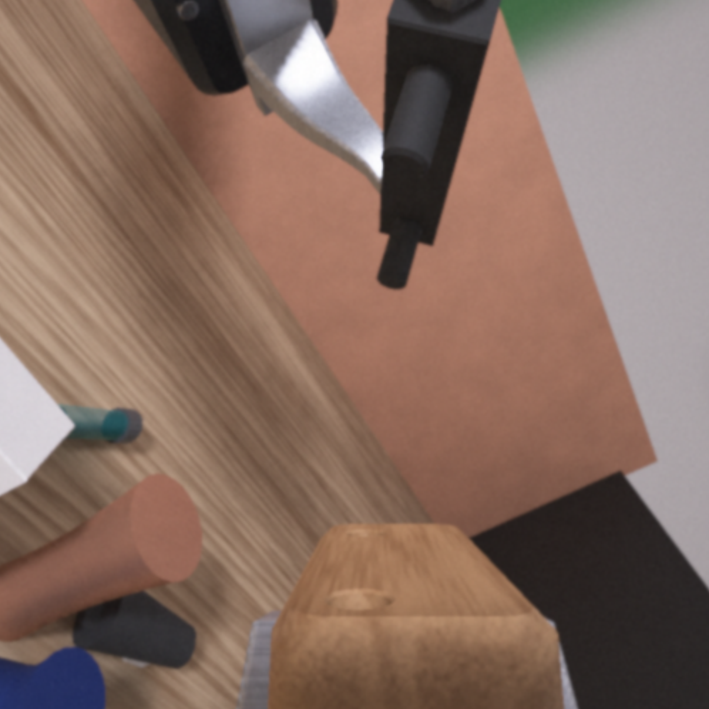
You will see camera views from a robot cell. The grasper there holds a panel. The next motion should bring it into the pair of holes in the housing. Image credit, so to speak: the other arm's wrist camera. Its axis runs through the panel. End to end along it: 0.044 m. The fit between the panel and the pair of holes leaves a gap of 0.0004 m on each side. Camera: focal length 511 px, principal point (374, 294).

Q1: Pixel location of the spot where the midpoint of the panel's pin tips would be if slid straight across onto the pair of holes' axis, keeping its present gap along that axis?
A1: (365, 254)
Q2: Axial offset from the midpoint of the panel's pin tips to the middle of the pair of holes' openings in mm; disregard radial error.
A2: 48.5 mm
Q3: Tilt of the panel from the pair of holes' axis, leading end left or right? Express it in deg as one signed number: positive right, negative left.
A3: -16
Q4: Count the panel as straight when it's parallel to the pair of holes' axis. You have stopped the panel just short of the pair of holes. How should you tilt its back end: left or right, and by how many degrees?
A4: Left, 16°
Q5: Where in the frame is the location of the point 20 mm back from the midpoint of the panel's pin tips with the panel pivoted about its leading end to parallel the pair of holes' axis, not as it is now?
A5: (394, 132)
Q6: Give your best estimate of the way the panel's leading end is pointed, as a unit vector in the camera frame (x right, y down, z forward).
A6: [-0.27, 0.91, -0.32]
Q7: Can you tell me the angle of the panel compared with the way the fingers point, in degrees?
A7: 51
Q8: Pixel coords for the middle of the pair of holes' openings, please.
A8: (363, 557)
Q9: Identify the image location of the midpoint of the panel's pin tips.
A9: (395, 239)
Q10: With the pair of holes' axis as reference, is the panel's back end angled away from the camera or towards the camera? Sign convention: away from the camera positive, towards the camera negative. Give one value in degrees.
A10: 4
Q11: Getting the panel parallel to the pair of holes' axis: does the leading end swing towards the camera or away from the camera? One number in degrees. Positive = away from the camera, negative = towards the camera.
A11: 4
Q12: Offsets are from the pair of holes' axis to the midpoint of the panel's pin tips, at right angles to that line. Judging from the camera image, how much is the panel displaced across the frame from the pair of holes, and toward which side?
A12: 5.1 mm toward the right
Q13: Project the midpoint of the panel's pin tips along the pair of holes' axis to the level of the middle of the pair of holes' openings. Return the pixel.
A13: (399, 568)
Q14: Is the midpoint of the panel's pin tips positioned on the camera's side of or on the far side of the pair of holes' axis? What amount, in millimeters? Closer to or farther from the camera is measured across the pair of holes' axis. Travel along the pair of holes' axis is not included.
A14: 6.8 mm to the camera's side
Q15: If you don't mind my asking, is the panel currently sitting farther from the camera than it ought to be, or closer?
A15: closer
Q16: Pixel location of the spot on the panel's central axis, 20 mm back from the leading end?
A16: (424, 140)
